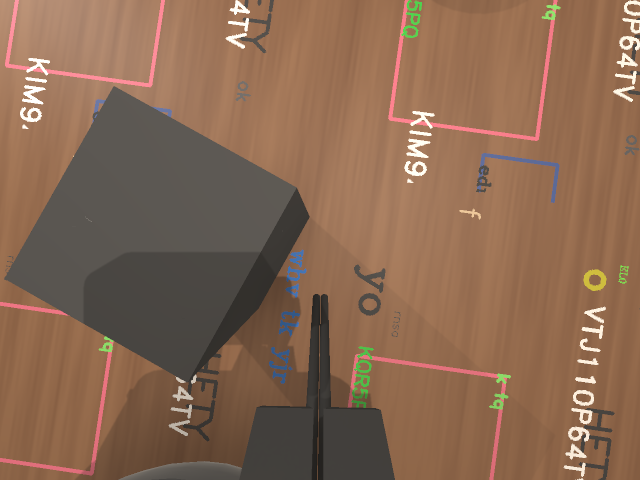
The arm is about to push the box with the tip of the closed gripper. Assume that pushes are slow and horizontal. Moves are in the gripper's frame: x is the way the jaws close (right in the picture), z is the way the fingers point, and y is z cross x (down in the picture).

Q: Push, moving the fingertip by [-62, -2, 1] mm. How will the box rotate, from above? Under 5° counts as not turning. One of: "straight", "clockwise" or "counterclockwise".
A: clockwise
